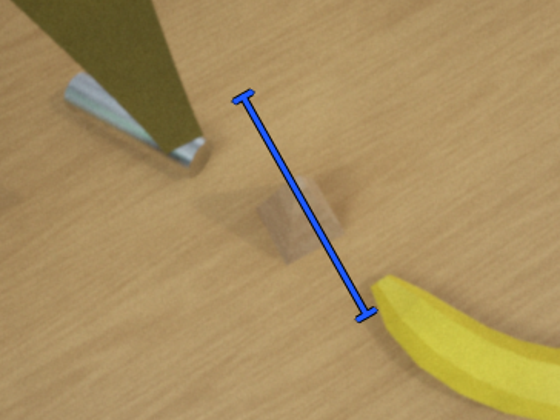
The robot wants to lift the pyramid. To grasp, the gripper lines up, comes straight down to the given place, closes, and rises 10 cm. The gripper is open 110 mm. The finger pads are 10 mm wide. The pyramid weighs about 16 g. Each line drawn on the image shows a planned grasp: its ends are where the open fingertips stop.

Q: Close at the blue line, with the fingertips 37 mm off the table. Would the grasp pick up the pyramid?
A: Yes
